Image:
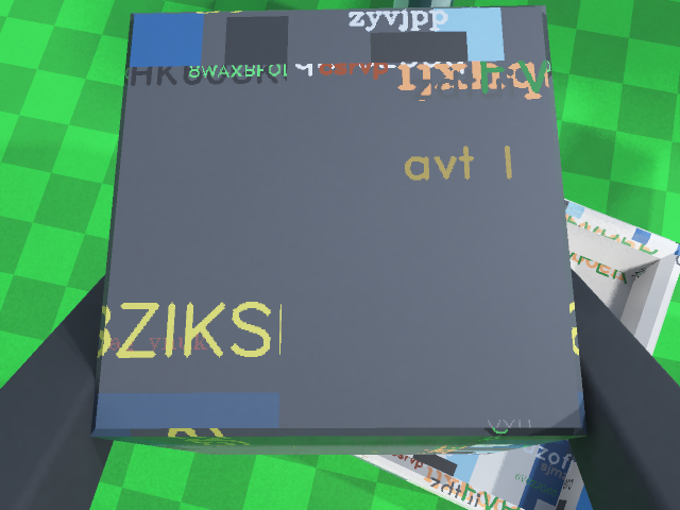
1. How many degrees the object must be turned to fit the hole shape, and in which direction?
24° clockwise

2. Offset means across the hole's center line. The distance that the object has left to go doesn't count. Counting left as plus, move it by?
-23.2 mm

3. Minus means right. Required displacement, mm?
-23.2 mm

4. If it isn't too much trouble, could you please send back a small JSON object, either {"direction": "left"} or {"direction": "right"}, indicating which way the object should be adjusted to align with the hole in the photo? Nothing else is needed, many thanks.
{"direction": "right"}

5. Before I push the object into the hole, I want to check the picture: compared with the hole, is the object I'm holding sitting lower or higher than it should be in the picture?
higher

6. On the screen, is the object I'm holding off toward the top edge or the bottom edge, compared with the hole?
top

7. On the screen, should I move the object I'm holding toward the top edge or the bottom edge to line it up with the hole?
bottom
